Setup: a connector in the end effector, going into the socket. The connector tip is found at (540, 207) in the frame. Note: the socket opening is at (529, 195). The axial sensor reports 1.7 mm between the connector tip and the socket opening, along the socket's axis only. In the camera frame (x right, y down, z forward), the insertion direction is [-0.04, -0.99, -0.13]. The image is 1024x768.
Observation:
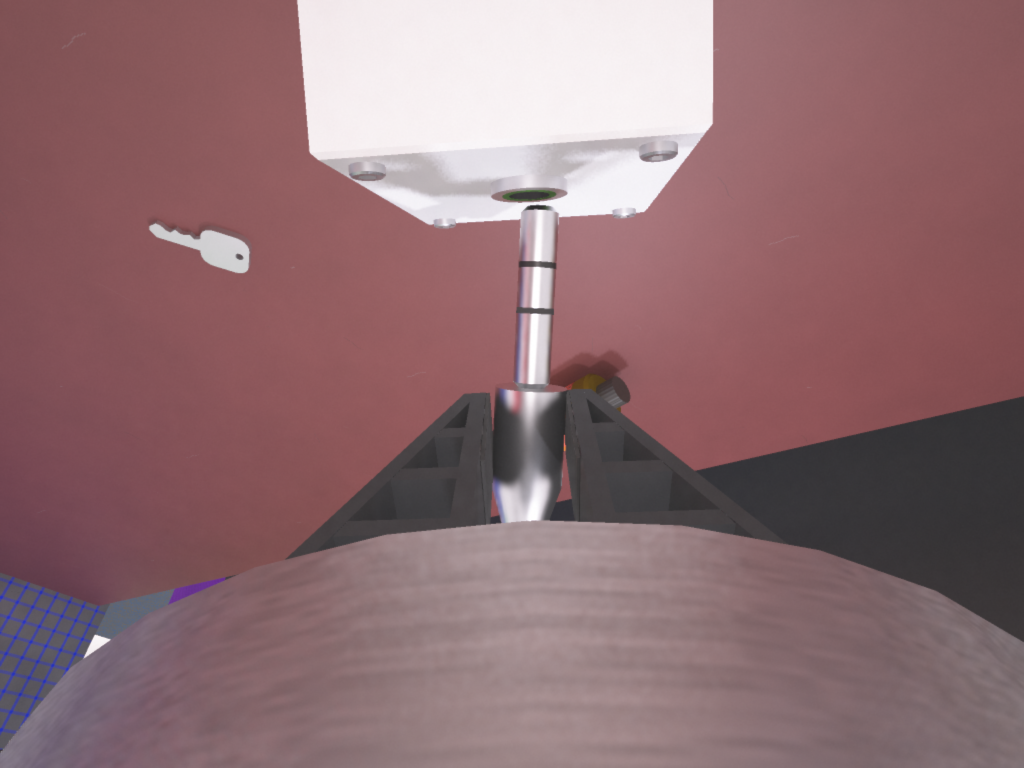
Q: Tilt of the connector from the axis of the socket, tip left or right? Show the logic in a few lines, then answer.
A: Tip at (540, 207)
50 mm back along its center line: (525, 499)
If it were straight, that would be at (550, 499)
The difference has a component of 24.8 px left
At about 5.69 px/mm, that's 24.8 / 5.69 = 4.4 mm
Its tail end leans asin(4.4 / 50) = 5° that way, so its tip points right
Answer: right
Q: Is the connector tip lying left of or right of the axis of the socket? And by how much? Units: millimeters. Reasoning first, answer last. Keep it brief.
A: Tip at (540, 207), socket at (529, 195)
Gap along the axis ≈ 1.7 mm
Pushed straight in, it lands at (540, 196)
Its miss has a component of 10.7 px right
Scale that way ≈ 6.13 px/mm
Offset = 10.7 / 6.13 = 1.7 mm
Answer: 1.7 mm right
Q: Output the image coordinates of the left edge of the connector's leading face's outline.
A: (527, 206)
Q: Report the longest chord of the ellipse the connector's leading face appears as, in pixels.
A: 27
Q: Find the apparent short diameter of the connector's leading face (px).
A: 5
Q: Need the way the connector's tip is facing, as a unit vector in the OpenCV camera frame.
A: [0.05, -0.99, -0.13]
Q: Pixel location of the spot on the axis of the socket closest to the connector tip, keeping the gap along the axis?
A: (529, 206)
